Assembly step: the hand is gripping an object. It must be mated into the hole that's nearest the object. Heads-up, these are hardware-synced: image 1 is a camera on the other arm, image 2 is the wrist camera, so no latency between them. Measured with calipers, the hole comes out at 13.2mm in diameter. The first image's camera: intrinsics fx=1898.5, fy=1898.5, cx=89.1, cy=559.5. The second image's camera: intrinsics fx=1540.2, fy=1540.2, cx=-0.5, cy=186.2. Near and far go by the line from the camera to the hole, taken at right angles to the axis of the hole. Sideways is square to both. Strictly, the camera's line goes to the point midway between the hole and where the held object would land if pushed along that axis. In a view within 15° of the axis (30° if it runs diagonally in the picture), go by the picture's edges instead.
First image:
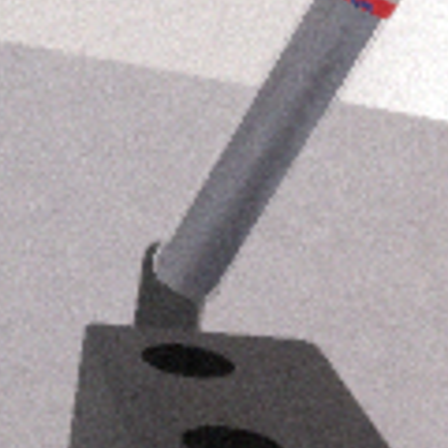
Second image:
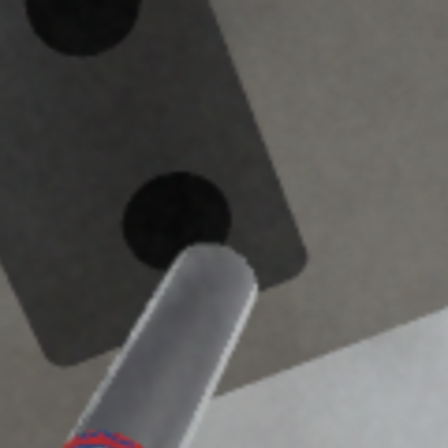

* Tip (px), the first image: (181,282)
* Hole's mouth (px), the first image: (187,360)
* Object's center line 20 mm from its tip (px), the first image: (256,159)
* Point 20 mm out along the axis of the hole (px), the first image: (210,220)
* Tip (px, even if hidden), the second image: (214,281)
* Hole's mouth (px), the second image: (176,222)
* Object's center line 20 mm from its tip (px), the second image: (173,359)
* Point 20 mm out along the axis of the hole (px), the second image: (202,296)
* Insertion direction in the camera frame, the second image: [-0.04, -0.38, 0.93]
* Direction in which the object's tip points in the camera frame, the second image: [0.34, -0.35, 0.87]
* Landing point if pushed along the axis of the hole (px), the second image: (201,246)
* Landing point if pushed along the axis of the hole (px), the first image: (171,349)
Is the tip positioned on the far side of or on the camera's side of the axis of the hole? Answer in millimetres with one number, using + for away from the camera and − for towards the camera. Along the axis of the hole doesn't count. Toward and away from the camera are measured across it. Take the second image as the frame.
4.0
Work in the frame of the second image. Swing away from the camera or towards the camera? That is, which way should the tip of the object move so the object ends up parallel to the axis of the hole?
Towards
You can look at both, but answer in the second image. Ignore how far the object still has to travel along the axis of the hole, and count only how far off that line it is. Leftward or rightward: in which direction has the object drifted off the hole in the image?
Rightward
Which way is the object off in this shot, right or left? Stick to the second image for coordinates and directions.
It's off to the right.
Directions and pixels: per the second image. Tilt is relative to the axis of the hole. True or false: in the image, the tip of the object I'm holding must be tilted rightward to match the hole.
False
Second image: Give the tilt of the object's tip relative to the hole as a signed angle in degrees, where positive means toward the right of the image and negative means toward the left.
+20°
